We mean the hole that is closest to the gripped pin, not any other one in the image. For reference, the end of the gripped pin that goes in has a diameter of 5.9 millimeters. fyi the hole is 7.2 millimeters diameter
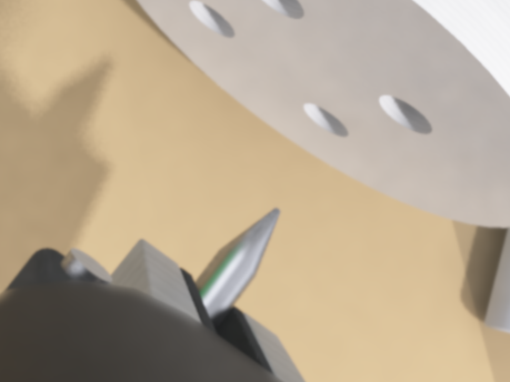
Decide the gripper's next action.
Shift the gripped pin 2 mm to the left and 5 mm away from the viewer. Then slide it straight in.
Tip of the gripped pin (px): (278, 209)
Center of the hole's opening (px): (325, 120)
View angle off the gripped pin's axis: 77 degrees
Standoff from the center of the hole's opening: 15 mm
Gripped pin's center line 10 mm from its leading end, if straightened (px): (233, 271)
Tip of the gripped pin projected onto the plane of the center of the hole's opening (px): (343, 118)
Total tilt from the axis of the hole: 2 degrees
